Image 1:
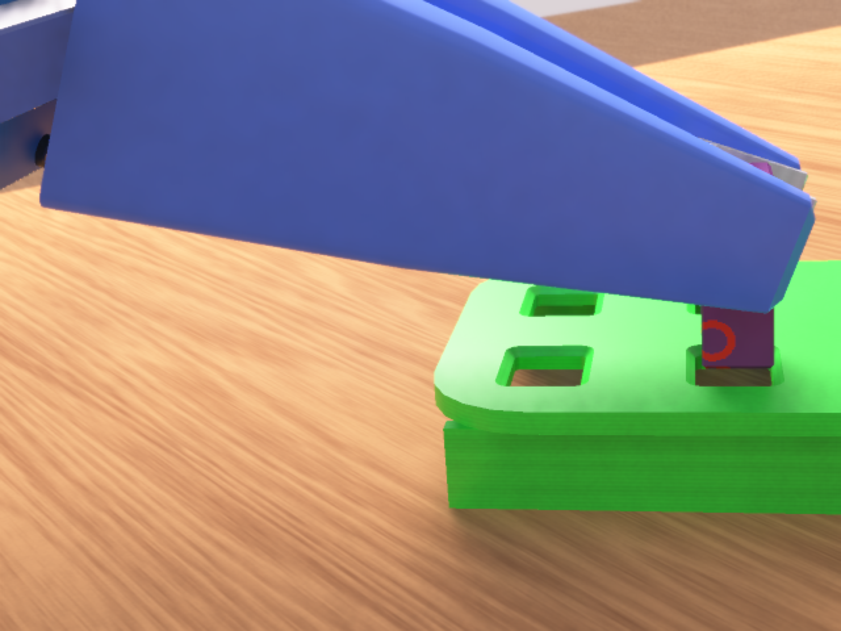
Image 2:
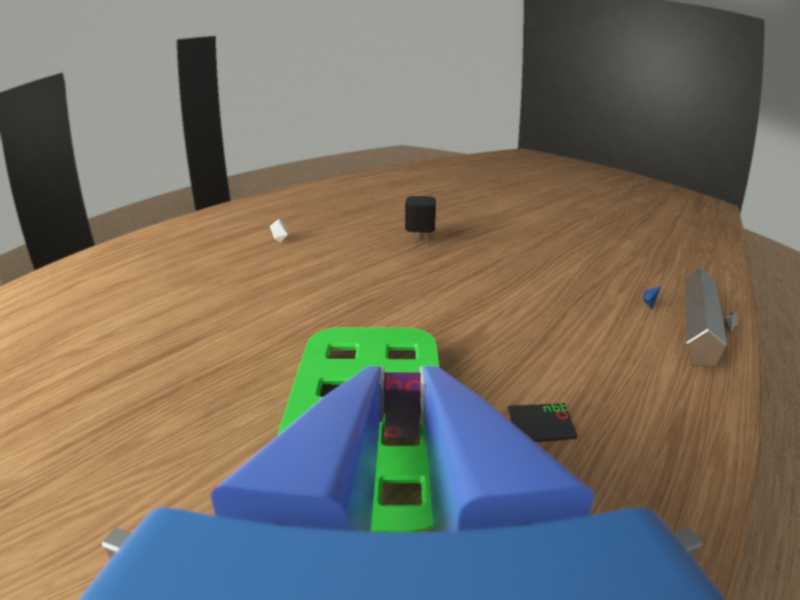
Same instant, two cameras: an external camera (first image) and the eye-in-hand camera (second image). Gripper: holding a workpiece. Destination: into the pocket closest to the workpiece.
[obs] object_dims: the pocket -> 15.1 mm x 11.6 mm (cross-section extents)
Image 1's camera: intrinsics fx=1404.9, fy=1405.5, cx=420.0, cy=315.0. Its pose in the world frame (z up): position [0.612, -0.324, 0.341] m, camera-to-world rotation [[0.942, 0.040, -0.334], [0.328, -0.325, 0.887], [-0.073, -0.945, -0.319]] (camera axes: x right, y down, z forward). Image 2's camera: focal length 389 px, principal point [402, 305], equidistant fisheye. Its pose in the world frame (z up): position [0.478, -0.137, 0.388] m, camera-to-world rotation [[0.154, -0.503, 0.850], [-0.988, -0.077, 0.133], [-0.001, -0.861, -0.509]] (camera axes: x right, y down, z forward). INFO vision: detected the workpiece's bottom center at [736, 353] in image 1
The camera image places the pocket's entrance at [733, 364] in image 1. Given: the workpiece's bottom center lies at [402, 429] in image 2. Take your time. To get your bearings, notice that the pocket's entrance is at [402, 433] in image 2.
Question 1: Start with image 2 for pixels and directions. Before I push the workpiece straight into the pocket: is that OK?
Yes. It's lined up and straight, so guide it straight in.
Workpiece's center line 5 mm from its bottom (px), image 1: [736, 322]
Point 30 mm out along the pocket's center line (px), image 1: [733, 173]
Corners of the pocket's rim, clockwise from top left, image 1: [695, 347], [769, 347], [775, 382], [695, 382]
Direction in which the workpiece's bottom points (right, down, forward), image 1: [0.07, 0.94, 0.32]
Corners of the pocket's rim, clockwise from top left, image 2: [384, 423], [419, 423], [420, 443], [383, 443]
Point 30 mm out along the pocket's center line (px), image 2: [401, 381]
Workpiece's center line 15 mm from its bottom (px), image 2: [402, 404]
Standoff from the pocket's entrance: 2 mm
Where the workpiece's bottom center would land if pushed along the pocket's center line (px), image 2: [402, 432]
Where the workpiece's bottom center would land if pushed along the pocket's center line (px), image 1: [736, 364]
